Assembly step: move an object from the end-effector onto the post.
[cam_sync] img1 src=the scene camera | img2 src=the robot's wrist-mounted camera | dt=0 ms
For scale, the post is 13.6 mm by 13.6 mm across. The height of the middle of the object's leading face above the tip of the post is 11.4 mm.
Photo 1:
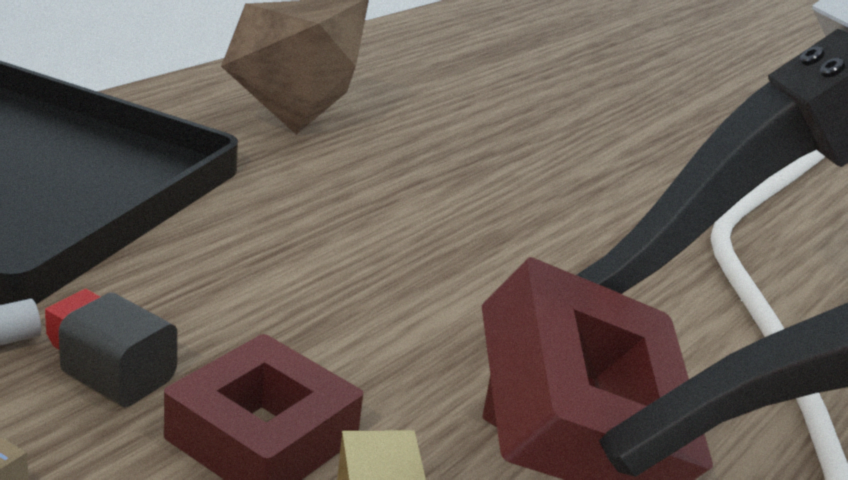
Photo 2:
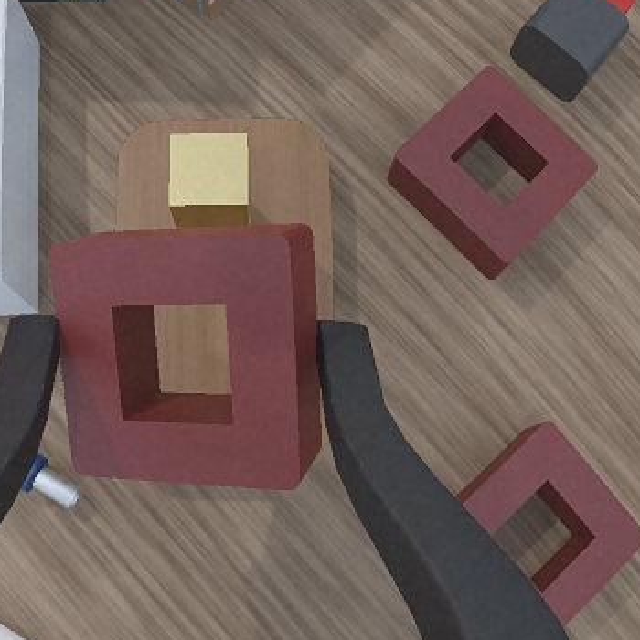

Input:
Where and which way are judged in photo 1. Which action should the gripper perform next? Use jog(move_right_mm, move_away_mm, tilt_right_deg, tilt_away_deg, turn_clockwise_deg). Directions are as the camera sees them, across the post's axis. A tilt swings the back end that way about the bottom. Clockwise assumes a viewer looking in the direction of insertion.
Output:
jog(-31.1, -10.9, -27, 9, 0)

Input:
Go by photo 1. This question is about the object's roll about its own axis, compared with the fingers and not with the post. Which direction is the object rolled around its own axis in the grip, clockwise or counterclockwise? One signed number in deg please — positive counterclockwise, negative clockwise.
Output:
+6

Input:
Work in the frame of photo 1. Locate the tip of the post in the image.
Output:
(383, 455)

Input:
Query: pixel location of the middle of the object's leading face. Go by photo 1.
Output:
(567, 403)

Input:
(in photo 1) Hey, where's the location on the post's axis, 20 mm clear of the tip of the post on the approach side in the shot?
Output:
(395, 366)

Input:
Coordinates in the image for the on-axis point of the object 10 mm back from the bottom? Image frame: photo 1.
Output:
(601, 373)

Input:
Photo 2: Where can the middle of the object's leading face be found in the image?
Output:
(206, 341)

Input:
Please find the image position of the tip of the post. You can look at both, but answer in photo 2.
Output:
(208, 168)

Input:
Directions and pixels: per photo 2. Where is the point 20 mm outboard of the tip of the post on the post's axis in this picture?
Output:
(200, 119)

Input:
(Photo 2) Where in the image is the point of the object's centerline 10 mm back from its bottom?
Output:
(183, 356)

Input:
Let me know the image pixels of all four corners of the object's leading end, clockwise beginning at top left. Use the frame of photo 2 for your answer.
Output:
(93, 232), (312, 222), (322, 454), (114, 443)

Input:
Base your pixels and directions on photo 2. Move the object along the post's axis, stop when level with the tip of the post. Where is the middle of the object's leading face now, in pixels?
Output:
(210, 354)

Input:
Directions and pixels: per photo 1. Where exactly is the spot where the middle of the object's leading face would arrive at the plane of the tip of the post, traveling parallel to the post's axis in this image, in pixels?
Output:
(555, 451)
